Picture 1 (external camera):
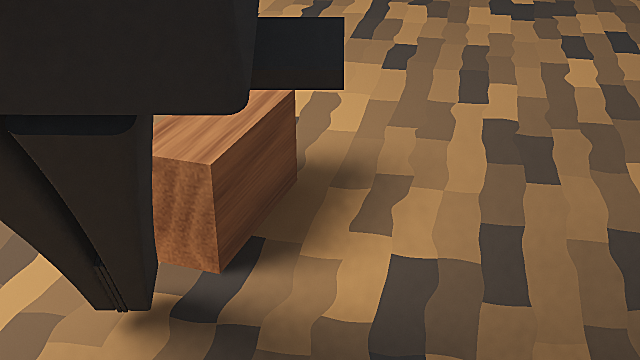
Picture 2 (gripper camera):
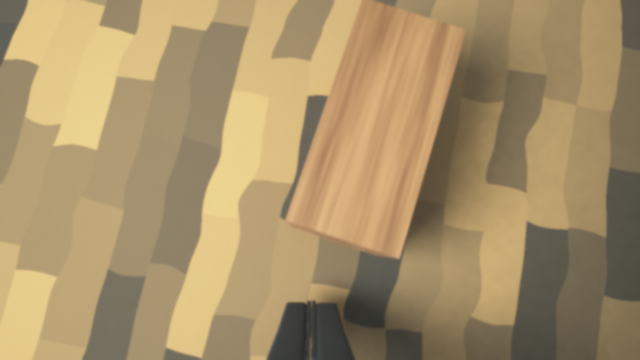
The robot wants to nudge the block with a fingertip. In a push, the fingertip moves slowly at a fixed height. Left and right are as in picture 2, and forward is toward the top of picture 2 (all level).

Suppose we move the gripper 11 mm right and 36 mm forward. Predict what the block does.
It slides along with almost no turn.

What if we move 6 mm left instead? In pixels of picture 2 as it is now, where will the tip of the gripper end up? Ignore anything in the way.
(292, 321)
